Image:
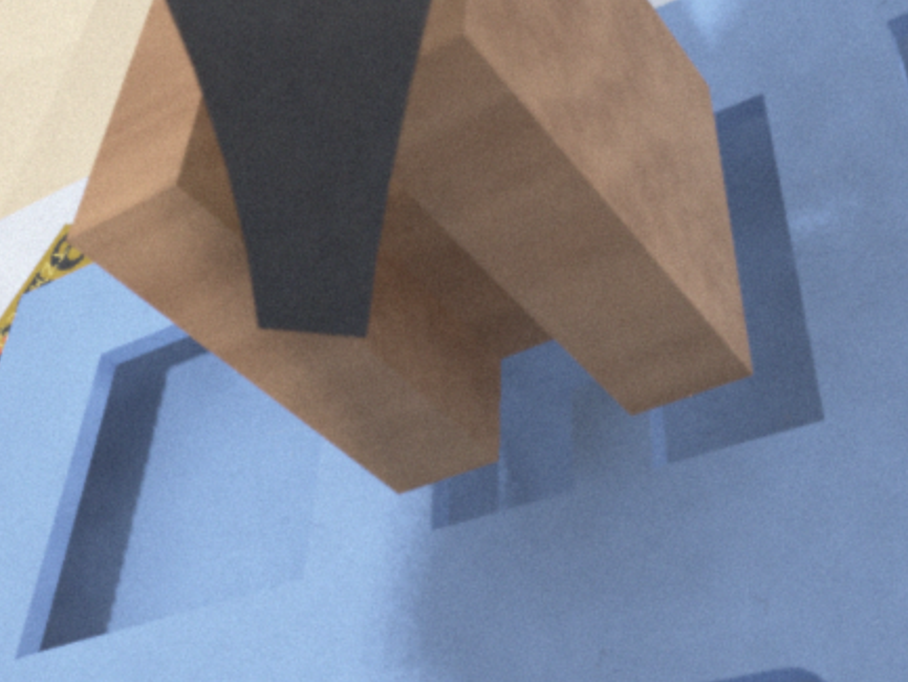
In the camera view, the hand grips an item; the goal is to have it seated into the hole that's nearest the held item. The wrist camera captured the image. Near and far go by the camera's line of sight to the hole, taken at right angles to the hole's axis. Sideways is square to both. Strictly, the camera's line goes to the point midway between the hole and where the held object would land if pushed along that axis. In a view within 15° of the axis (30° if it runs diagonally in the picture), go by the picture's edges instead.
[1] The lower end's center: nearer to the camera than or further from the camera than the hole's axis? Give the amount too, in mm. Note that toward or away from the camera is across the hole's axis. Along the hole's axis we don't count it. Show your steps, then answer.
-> Lower end at (560, 281), hole at (603, 302)
Gap along the axis ≈ 8.6 mm
Pushed straight in, it lands at (604, 329)
Its miss has a component of 20.4 px nearer to the camera
Scale that way ≈ 7.44 px/mm
Offset = 20.4 / 7.44 = 2.7 mm
Final answer: Nearer, 2.7 mm
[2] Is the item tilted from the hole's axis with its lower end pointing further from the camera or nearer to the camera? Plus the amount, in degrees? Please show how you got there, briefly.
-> If it were straight, the item would be seen about 47° from end-on
It's seen about 49° from end-on
Its top leans 49 - 47 = 2° further from the camera, so its lower end points nearer to the camera
Final answer: Nearer, 2°
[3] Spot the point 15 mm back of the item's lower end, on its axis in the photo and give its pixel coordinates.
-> (469, 185)
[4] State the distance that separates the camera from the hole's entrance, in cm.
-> 12.3 cm
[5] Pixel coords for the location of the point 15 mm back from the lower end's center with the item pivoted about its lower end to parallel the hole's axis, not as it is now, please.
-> (472, 187)
